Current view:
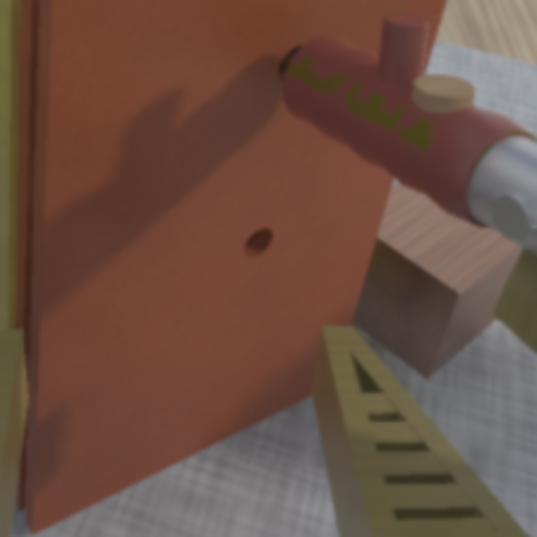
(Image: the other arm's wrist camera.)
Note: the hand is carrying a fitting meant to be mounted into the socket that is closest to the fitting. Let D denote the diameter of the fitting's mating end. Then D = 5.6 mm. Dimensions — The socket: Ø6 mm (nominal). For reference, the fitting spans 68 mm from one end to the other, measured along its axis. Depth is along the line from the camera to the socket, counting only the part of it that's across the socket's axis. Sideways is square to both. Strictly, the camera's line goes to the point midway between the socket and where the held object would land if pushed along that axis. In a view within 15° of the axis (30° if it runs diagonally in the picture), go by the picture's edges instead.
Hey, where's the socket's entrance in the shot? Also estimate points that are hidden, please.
x=295, y=64
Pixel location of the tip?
x=298, y=66
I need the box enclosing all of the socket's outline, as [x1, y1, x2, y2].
[278, 45, 311, 82]
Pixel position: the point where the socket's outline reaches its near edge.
x=284, y=56
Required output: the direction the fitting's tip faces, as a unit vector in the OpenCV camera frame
[-0.49, -0.36, 0.80]
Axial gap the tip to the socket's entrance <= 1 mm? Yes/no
Yes
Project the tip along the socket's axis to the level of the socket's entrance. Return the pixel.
x=295, y=64
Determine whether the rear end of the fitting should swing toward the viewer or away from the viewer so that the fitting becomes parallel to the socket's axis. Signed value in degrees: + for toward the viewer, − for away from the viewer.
-10
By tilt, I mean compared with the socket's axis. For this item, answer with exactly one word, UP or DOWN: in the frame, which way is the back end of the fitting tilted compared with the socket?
UP
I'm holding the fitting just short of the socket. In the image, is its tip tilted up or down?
Down
